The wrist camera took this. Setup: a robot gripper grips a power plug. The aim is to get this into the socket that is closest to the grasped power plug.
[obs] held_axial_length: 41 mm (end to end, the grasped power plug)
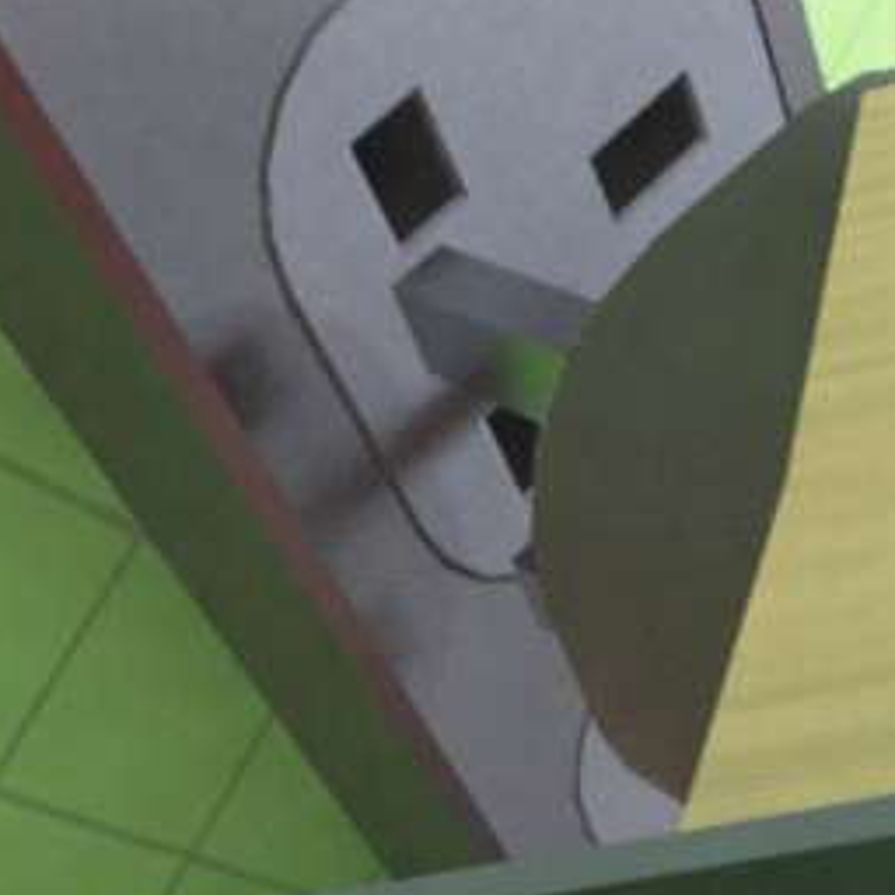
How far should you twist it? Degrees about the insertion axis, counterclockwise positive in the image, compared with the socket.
+3.2
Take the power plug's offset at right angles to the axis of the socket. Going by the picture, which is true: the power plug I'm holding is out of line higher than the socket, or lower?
lower
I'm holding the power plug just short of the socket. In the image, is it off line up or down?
down
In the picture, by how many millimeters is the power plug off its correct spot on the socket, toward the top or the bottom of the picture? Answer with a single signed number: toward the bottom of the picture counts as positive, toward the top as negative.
+8 mm
